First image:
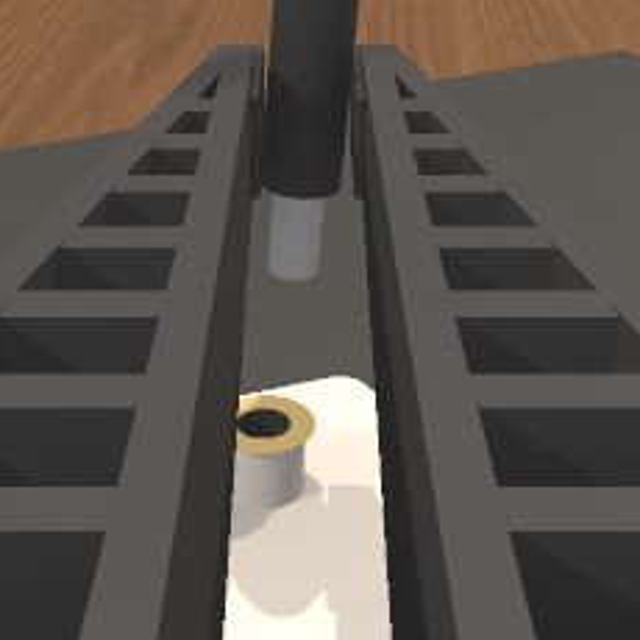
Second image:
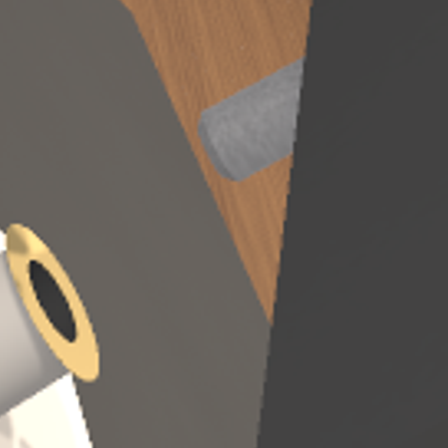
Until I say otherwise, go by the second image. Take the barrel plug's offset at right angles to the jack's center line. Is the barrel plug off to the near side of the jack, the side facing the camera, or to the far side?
far
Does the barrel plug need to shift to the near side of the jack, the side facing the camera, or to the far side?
near
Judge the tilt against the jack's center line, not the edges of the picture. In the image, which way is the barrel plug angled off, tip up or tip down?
Tip up
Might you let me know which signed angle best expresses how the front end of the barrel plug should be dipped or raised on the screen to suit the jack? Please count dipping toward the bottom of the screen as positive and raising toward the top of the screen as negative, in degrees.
+4°
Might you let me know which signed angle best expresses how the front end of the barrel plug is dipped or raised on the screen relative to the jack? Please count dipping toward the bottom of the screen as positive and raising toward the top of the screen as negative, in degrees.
-4°
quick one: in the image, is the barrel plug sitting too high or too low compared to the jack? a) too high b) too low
a
